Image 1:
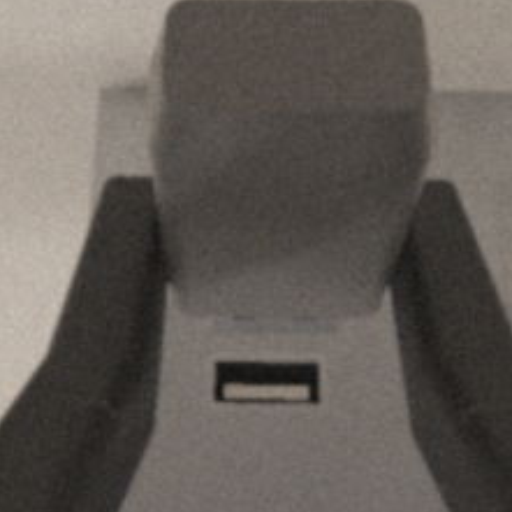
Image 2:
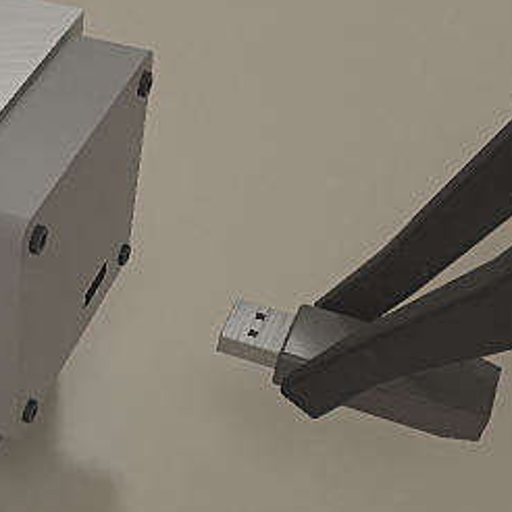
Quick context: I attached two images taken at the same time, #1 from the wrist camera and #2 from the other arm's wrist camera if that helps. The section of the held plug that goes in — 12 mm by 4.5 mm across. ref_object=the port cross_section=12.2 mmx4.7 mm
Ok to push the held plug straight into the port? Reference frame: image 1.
Yes. It's lined up and straight, so slide it straight in.
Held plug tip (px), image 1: (273, 310)
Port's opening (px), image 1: (266, 382)
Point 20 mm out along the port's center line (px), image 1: (270, 334)
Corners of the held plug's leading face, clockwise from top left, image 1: (210, 286), (336, 287), (337, 335), (209, 333)
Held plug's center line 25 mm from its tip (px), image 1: (281, 212)
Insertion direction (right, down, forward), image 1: [0.01, 0.53, 0.85]
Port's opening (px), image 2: (95, 284)
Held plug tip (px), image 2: (226, 324)
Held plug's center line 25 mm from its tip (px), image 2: (352, 362)
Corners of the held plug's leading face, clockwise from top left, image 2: (237, 297), (233, 314), (215, 351), (219, 335)
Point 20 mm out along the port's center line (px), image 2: (187, 312)
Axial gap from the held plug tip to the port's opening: 28.2 mm
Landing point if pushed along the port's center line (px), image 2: (95, 284)
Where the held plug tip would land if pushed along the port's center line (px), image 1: (267, 382)
